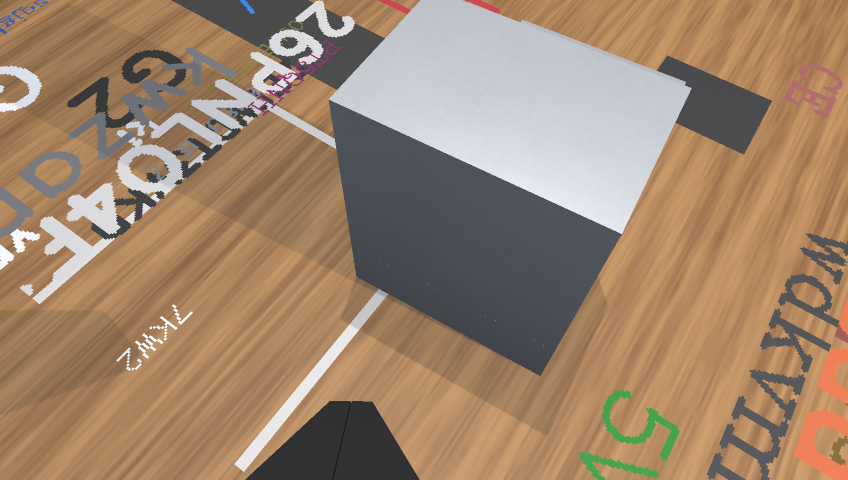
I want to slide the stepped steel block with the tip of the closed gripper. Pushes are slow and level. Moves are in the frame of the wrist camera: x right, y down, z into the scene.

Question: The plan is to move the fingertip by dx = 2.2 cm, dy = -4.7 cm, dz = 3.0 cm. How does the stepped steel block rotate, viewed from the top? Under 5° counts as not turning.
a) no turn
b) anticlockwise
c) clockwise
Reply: c

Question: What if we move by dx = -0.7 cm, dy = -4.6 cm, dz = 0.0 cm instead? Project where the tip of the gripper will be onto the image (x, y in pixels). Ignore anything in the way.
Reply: (311, 157)

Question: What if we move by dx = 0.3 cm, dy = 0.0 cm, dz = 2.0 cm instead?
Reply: (376, 393)

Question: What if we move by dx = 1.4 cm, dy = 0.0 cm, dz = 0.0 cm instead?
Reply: (433, 422)

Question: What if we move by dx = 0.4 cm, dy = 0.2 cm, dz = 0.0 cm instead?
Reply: (375, 435)
